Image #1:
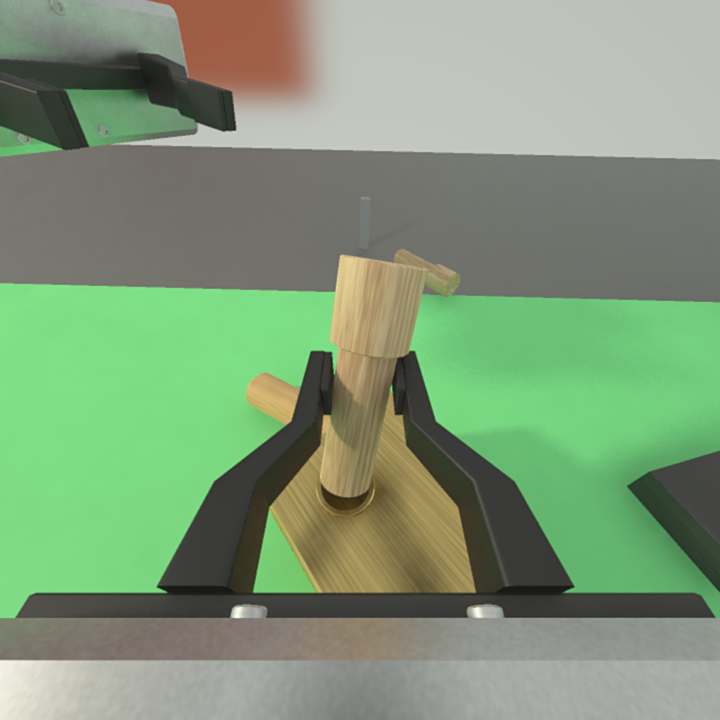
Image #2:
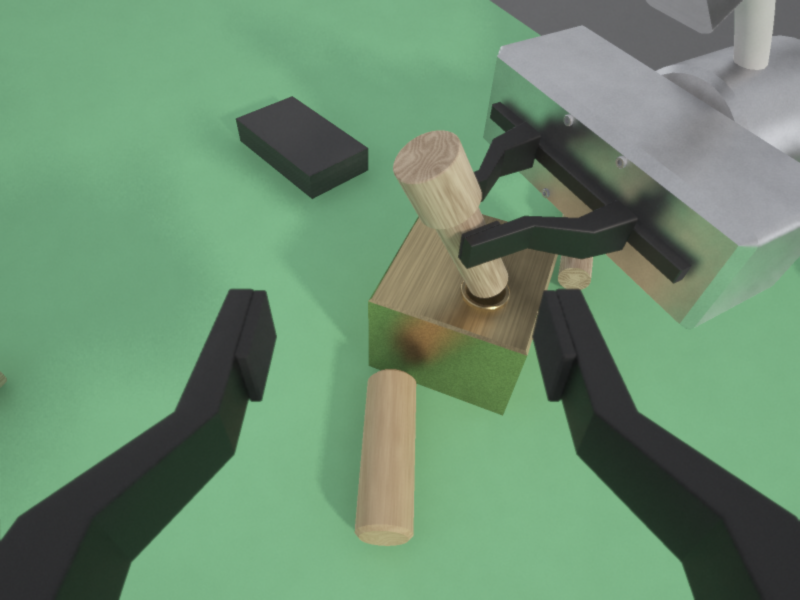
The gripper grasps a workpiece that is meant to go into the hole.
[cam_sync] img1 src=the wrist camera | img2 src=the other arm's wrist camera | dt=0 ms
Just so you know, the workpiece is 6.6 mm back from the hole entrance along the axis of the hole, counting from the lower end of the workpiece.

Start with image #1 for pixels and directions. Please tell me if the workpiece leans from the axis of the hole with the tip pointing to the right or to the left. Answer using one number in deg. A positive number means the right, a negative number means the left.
-10
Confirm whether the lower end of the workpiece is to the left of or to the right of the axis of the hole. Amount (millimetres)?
0.0 mm
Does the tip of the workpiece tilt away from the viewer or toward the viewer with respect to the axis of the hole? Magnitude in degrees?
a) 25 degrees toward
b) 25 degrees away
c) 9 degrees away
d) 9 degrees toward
a
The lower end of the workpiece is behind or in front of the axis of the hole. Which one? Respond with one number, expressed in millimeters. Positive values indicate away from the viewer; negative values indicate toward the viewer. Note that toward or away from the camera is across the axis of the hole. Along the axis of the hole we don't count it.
0.0
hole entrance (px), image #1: [345, 484]
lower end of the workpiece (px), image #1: [345, 477]
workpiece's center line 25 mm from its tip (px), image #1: [355, 423]
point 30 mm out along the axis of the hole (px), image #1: [344, 448]
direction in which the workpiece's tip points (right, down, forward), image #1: [-0.16, 0.93, 0.33]
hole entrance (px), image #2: [485, 289]
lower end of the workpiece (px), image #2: [487, 280]
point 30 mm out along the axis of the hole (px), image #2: [496, 245]
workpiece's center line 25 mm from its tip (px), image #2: [472, 249]
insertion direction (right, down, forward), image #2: [-0.04, 0.64, 0.77]
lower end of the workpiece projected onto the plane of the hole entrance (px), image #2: [485, 289]
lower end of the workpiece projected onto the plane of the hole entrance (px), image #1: [345, 484]
